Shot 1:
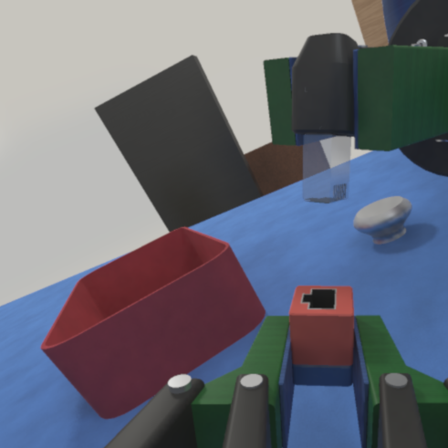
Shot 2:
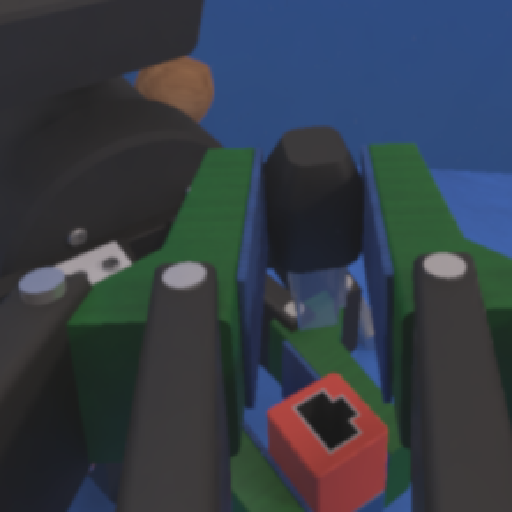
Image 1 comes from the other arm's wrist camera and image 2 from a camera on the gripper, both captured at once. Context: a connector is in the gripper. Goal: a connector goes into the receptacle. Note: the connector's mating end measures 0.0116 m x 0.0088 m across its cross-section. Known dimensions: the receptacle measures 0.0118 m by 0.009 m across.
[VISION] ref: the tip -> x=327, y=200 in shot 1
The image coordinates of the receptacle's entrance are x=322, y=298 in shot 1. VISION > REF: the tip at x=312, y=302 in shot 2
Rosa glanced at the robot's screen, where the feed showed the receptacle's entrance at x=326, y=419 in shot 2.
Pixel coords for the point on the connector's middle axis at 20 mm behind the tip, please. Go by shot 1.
x=330, y=111
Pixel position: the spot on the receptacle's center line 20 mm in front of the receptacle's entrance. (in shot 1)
x=321, y=229
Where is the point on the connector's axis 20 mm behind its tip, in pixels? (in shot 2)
x=313, y=215
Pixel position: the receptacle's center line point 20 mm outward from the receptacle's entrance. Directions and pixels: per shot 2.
x=326, y=341
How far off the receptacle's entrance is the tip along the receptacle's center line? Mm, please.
28.2 mm
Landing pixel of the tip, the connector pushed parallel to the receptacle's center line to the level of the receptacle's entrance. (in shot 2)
x=313, y=416
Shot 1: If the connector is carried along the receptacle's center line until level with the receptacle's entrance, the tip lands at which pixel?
x=327, y=302
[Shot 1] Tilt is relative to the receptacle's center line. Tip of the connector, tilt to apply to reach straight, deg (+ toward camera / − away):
-5°
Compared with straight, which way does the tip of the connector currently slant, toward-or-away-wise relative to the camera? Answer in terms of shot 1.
Toward the camera
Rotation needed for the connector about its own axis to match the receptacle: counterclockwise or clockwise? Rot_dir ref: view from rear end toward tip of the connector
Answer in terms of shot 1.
counterclockwise
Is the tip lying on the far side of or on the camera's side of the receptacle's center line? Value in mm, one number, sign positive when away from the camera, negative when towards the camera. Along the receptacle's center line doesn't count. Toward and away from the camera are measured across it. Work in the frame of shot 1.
-2.2
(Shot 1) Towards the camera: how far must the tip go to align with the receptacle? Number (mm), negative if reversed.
-2.2
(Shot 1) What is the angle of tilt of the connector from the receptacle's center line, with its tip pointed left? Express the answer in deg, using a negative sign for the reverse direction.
2
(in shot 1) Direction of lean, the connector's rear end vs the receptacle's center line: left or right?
right
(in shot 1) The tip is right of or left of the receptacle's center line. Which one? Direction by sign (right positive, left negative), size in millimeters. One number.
1.4
